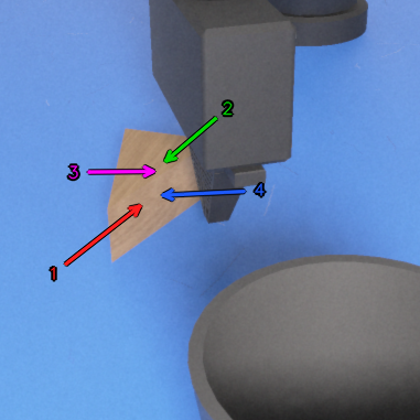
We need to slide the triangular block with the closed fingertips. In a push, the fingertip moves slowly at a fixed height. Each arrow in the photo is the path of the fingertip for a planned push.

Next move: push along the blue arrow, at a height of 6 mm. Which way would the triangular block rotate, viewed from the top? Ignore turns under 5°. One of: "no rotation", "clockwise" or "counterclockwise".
counterclockwise
